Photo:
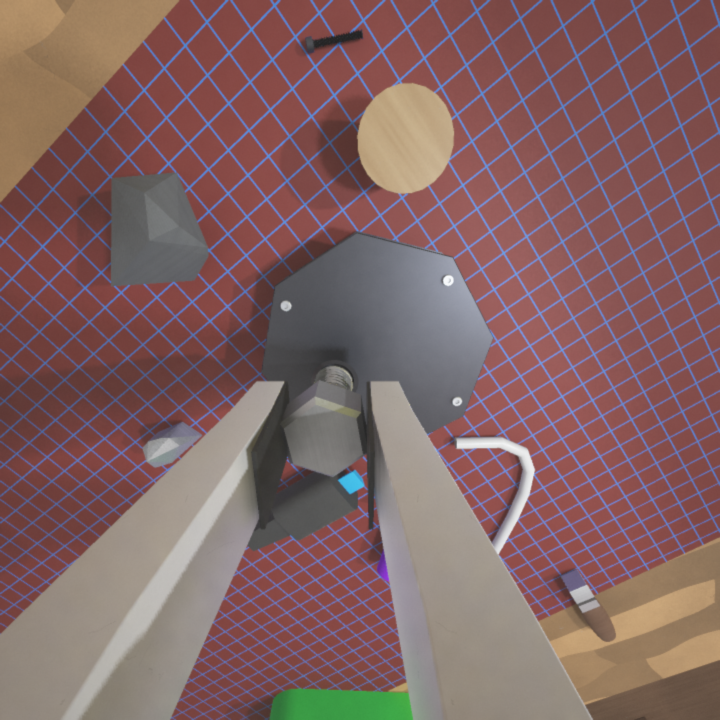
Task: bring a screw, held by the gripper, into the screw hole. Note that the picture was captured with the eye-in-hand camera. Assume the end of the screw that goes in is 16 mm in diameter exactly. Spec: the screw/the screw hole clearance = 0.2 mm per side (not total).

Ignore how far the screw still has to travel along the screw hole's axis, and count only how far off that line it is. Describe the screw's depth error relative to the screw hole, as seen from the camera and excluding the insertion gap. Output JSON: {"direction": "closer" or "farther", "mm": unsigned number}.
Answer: {"direction": "closer", "mm": 3.0}
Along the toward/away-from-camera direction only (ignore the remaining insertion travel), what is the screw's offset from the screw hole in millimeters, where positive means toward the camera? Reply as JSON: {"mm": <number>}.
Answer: {"mm": 3.0}
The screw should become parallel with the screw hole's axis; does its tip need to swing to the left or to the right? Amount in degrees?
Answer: 0°
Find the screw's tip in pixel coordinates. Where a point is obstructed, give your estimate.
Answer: [333, 383]
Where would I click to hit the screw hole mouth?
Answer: [335, 382]
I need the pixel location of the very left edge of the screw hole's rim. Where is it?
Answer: [316, 379]
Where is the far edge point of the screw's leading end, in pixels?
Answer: [331, 398]
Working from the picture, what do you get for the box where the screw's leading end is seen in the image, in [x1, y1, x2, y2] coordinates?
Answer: [315, 366, 351, 398]
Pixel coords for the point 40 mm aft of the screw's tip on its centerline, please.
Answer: [324, 436]
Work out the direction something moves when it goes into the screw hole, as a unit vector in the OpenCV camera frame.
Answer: [0.00, -0.35, 0.94]
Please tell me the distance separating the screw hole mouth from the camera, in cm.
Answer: 15.9 cm
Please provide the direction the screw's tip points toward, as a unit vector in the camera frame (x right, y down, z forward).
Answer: [0.00, -0.35, 0.94]
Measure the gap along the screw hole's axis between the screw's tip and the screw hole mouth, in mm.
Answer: 8.0 mm
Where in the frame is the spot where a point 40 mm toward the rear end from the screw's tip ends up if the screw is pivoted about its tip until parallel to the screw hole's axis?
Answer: [324, 436]
